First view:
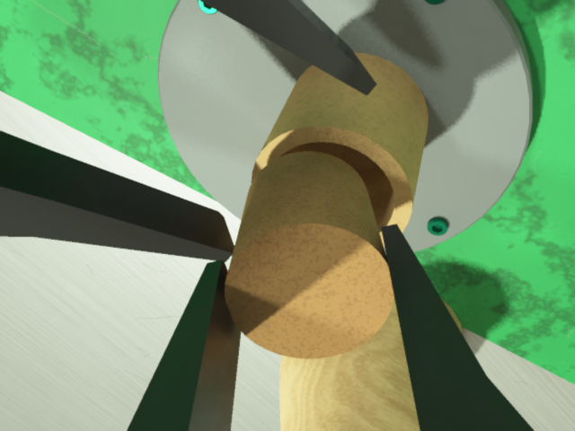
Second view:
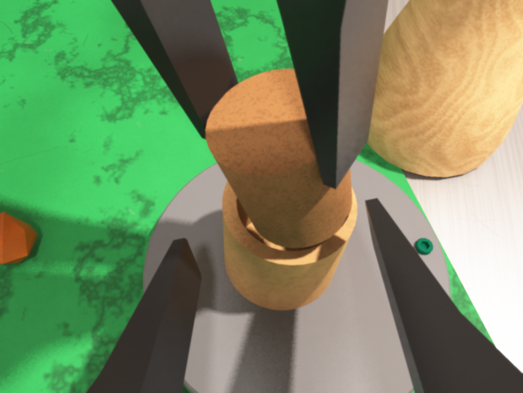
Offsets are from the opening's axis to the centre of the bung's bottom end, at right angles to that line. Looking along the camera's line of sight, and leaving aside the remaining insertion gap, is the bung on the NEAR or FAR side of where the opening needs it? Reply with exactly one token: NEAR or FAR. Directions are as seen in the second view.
NEAR

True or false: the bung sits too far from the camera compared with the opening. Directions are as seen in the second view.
False

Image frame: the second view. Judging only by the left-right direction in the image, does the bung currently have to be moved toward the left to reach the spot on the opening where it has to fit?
Yes

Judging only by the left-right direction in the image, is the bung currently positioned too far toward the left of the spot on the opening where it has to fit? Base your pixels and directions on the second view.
No

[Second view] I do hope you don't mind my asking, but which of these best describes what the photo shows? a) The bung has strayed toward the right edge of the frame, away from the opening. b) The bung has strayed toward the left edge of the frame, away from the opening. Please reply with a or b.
a

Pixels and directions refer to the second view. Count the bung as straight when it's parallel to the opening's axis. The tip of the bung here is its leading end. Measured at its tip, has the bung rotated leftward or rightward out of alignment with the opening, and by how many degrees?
Rightward, 16.6°
